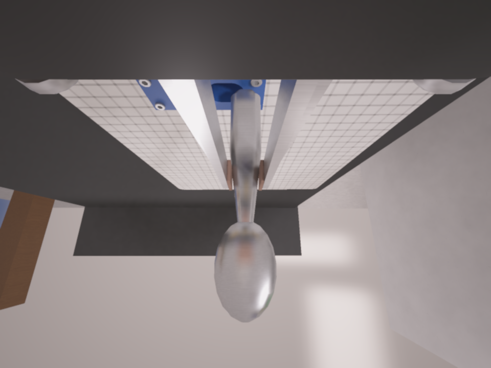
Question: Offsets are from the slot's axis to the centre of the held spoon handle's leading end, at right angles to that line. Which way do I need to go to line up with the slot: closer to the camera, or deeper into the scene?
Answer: Deeper into the scene.

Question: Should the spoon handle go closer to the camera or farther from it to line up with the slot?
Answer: Farther

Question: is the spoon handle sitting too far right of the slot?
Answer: yes

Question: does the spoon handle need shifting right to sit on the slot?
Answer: no
